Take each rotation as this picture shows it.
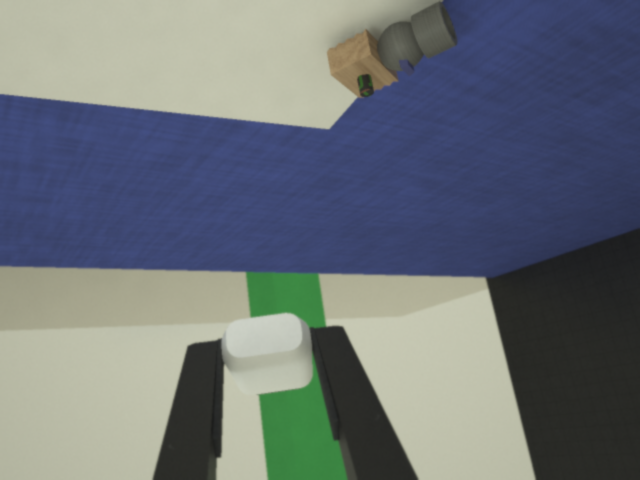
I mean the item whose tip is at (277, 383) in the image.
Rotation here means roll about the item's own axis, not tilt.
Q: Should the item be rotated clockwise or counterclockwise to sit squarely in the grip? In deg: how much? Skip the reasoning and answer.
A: Clockwise, 0.1°
